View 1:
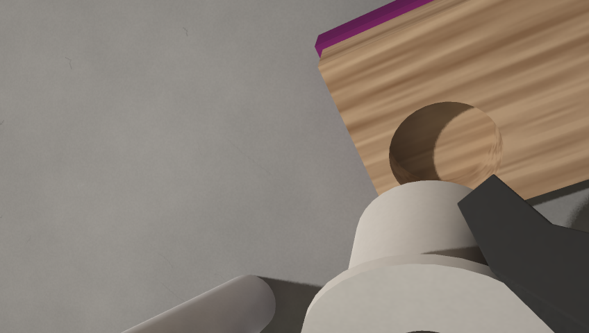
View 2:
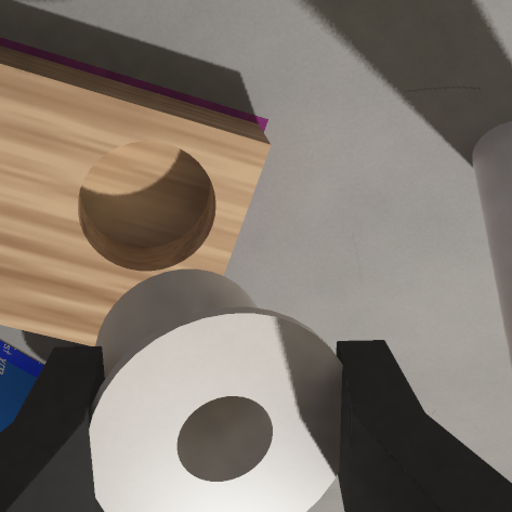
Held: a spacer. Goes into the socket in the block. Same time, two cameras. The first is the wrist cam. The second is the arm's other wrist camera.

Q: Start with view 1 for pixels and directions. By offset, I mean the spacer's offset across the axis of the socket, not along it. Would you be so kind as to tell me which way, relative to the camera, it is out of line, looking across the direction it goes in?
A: Toward the camera
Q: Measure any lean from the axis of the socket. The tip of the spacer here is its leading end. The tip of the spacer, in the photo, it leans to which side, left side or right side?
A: right
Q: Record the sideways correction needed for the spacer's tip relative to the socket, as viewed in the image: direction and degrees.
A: Left, 7°
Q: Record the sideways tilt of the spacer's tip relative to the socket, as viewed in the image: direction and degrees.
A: Right, 7°
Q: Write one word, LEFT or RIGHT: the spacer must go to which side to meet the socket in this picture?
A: RIGHT
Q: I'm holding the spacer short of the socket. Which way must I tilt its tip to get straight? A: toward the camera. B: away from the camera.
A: B
